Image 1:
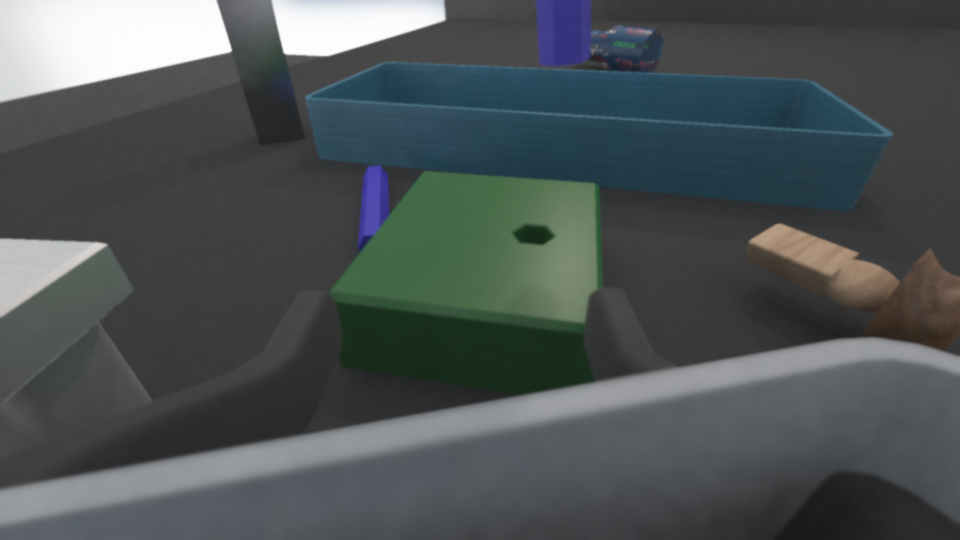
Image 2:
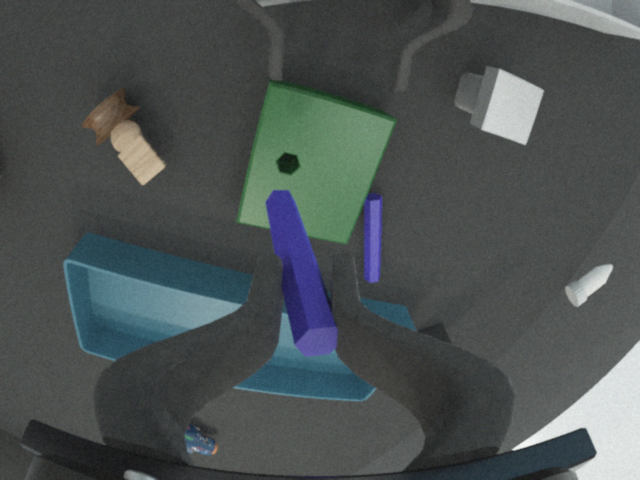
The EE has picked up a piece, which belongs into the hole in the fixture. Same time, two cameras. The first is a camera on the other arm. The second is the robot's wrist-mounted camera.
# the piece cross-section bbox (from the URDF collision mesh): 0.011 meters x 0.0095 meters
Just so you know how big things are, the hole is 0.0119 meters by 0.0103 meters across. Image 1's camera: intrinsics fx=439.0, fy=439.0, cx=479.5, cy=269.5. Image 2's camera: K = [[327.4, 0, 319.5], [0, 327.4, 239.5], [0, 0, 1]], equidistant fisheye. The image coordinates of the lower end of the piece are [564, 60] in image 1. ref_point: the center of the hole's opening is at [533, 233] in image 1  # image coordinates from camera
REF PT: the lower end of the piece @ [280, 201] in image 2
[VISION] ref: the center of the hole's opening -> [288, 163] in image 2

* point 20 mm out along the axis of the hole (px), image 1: [538, 164]
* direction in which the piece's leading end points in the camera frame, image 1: [0.13, 0.82, 0.56]
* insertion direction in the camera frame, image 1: [0.01, 0.82, 0.58]
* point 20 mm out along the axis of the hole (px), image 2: [289, 179]
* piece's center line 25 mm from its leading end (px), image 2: [290, 240]
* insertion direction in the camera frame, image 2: [-0.11, -0.55, 0.83]
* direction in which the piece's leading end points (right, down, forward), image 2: [-0.23, -0.56, 0.80]
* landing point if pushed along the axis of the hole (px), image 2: [279, 160]
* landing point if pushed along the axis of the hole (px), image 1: [548, 236]
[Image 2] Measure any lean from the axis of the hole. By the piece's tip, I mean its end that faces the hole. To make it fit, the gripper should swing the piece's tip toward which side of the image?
Right
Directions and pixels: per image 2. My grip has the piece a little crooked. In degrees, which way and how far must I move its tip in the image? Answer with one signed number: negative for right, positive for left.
-7°
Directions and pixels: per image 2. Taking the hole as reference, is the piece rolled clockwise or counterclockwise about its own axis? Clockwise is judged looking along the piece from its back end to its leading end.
counterclockwise
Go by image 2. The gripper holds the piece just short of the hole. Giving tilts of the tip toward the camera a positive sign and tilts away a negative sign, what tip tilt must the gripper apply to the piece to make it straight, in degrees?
-2°
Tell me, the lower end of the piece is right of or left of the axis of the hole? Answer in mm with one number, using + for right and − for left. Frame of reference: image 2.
-4
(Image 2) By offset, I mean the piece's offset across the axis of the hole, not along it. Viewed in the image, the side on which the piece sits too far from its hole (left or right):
Left
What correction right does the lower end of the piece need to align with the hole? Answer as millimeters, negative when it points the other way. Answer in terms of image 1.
-4
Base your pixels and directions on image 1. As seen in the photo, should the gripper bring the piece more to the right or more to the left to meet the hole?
It should bring it more to the left.
